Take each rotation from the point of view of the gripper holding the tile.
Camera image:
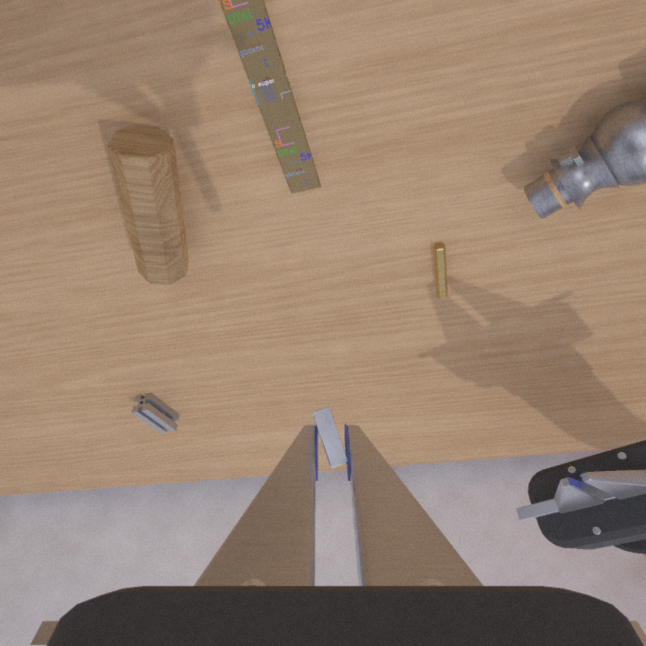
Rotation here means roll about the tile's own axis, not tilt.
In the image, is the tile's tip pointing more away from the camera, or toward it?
away

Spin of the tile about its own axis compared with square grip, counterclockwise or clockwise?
counterclockwise
